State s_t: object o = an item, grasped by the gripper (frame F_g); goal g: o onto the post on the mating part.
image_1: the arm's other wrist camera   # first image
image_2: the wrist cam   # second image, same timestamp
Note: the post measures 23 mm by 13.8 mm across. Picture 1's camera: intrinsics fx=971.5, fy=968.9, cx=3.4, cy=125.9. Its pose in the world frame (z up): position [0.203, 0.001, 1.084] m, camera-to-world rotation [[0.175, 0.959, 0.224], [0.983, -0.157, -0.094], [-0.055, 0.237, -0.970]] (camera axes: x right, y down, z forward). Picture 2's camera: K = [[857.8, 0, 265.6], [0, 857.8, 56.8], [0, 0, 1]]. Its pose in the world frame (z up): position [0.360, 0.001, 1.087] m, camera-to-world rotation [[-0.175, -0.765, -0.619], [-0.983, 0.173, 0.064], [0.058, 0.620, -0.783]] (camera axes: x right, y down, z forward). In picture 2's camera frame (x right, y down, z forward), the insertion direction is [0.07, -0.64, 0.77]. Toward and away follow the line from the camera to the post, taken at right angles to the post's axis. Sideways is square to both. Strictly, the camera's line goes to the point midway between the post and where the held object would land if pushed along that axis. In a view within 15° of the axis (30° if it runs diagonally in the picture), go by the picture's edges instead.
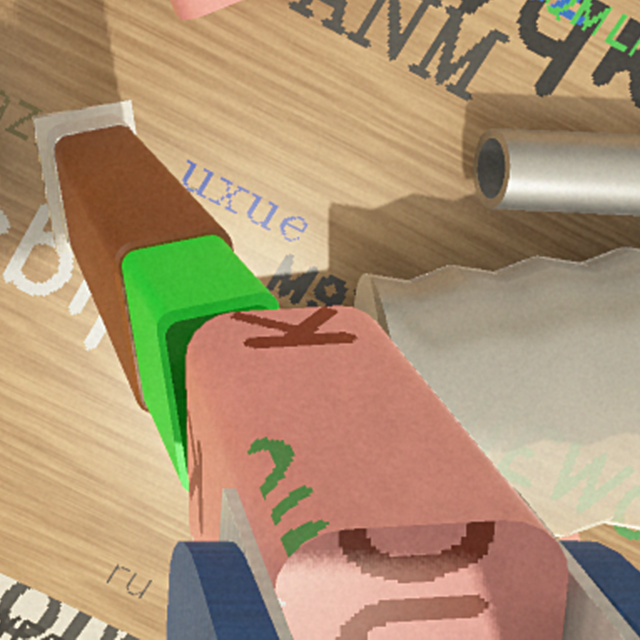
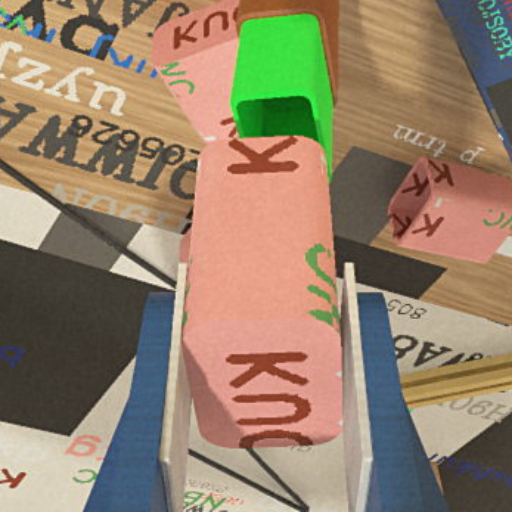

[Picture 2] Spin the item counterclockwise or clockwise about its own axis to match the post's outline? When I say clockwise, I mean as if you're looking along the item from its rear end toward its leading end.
counterclockwise
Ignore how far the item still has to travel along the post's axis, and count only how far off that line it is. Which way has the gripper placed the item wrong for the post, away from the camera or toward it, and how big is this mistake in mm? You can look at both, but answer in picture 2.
Away from the camera, 2 mm.
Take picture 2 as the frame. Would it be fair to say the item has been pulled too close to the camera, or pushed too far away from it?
pushed
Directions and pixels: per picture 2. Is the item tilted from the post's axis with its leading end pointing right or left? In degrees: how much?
left, 4°
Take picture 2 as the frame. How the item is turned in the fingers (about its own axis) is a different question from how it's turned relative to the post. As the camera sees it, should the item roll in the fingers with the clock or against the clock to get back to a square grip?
with the clock
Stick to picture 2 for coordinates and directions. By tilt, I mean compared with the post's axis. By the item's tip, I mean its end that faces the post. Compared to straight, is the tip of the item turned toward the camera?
No
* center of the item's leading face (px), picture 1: [283, 437]
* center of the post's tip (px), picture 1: [229, 395]
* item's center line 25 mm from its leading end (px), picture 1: [377, 627]
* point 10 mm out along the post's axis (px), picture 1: [258, 442]
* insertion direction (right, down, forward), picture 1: [-0.07, -0.21, 0.97]
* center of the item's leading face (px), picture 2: [266, 203]
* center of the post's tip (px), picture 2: [282, 142]
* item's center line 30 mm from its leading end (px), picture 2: [266, 375]
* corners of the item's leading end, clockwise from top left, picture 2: [194, 139], [325, 133], [329, 260], [214, 265]
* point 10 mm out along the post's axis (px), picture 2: [278, 188]
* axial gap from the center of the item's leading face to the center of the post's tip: 0.012 m
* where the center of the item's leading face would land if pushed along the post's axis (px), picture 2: [271, 148]
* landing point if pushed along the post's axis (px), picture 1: [245, 381]
